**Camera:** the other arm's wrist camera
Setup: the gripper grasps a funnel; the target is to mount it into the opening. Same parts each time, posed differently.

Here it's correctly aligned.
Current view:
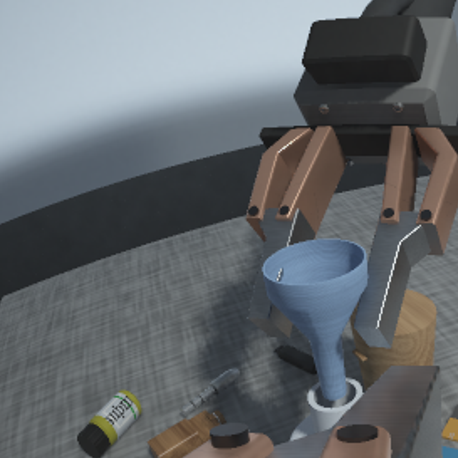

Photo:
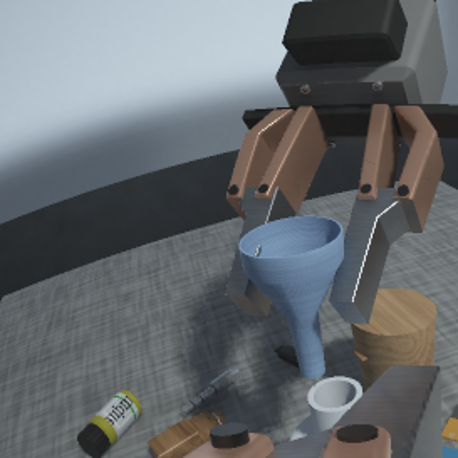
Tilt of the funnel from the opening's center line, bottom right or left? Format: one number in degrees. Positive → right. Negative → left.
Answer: 0
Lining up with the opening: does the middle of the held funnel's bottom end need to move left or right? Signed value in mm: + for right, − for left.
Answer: 7.6
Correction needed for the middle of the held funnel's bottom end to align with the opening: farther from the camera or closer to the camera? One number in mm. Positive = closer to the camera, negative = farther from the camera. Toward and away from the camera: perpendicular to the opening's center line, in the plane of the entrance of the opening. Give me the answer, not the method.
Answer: 5.1
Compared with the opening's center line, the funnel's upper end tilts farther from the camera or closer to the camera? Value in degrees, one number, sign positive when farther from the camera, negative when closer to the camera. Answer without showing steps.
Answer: 0

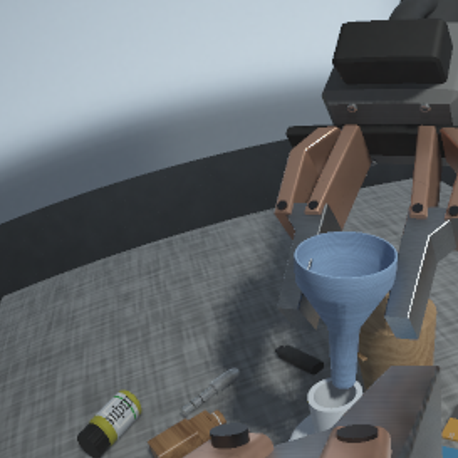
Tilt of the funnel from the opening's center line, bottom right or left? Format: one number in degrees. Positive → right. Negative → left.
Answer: -7
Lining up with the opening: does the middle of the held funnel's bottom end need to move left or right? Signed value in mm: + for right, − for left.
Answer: -4.8
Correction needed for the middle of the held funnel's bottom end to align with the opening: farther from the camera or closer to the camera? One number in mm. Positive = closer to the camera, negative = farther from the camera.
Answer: 6.9
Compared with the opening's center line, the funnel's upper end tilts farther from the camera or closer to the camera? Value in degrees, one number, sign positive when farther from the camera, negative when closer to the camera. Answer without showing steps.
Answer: -3

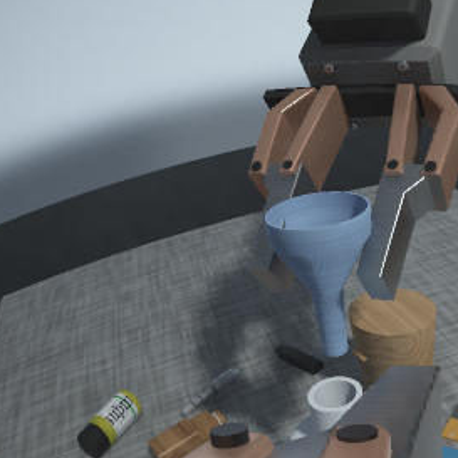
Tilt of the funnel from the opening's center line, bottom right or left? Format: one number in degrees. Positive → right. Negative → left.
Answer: 0
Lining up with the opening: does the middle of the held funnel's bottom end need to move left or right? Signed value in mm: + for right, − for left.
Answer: -3.5
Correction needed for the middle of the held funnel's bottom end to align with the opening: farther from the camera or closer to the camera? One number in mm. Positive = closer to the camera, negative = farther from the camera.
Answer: 6.4
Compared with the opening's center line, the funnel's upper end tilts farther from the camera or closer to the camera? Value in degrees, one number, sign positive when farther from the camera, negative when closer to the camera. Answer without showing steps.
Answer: 0

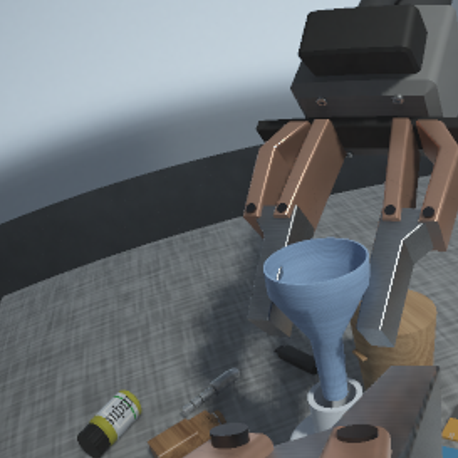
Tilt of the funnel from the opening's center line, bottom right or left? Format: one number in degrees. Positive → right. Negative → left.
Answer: 0
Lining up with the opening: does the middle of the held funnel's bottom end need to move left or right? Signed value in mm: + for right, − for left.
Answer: -0.3
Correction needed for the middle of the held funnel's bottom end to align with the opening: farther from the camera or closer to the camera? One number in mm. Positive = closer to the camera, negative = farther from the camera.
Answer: -2.9
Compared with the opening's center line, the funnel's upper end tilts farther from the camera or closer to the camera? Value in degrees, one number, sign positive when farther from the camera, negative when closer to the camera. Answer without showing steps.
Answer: 0

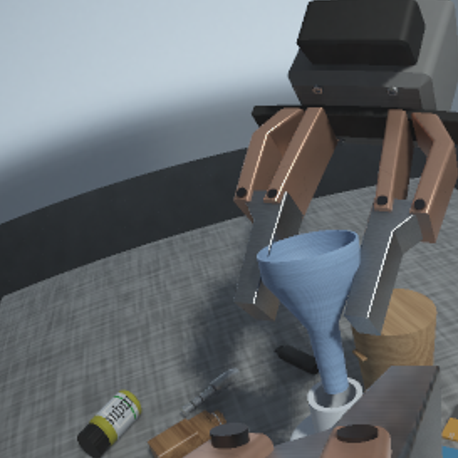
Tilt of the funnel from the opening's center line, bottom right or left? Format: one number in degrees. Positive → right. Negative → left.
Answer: 3
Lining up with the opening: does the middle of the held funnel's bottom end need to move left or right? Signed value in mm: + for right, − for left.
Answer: -1.2
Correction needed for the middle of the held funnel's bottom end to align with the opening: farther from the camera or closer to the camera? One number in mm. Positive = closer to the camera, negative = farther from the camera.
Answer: -2.8
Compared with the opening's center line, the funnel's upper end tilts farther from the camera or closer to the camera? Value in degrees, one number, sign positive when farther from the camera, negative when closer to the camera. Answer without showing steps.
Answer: 9

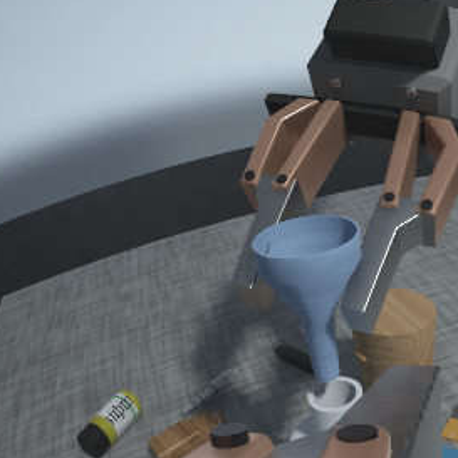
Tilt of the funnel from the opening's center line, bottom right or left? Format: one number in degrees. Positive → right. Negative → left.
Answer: 0
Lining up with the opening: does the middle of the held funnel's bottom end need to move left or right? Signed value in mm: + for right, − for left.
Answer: 1.8
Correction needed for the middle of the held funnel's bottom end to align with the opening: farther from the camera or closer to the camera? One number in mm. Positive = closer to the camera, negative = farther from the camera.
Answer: -1.0
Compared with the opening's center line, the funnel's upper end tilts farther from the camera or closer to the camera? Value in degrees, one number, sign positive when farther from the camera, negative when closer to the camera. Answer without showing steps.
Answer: 0
